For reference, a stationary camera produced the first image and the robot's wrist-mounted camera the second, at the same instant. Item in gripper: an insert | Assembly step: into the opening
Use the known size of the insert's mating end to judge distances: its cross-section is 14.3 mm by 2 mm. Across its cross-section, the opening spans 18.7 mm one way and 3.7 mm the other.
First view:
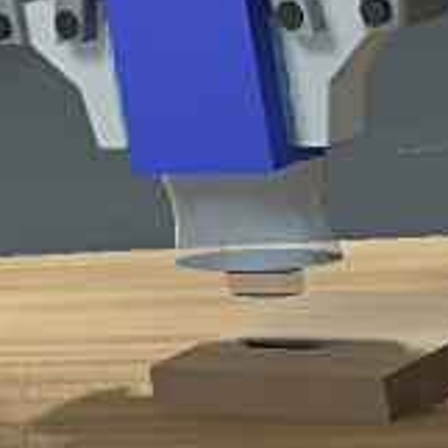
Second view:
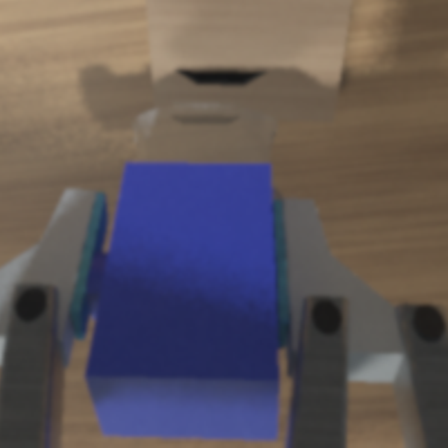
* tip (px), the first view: [263, 294]
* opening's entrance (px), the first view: [286, 344]
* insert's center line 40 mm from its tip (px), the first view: [220, 40]
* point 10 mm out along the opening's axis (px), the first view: [275, 281]
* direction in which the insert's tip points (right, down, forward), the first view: [0.17, 0.98, 0.10]
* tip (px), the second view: [206, 104]
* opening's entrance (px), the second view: [220, 78]
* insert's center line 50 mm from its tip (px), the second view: [188, 377]
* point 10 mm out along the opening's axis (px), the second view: [219, 113]
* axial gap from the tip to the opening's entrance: 8 mm
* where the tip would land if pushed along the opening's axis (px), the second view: [208, 77]
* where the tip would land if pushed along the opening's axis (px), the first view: [271, 343]

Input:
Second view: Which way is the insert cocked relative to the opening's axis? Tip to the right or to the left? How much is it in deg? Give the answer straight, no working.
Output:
right, 0.2 degrees

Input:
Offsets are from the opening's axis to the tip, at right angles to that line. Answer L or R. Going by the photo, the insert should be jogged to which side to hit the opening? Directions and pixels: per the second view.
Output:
R

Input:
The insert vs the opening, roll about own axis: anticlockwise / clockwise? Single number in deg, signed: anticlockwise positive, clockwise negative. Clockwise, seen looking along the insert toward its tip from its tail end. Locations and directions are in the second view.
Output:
1.7

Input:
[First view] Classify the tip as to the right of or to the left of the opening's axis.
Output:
left
